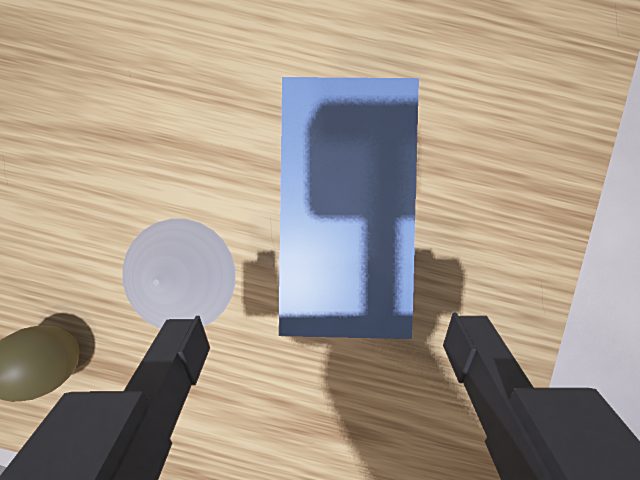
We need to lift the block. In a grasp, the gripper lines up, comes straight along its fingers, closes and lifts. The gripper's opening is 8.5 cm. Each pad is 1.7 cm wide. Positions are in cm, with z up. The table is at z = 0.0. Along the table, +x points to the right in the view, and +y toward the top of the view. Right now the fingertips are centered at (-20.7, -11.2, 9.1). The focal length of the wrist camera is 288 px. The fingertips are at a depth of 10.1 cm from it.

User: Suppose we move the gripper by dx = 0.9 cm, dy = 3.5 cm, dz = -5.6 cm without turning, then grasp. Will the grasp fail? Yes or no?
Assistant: No

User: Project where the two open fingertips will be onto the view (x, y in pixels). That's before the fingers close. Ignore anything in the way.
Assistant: (263, 233) and (420, 230)

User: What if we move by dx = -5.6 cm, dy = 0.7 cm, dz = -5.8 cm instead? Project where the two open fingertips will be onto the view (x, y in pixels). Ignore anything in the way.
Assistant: (147, 282) and (300, 280)

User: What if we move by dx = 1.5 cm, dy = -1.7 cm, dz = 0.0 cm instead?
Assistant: (247, 378) and (488, 376)
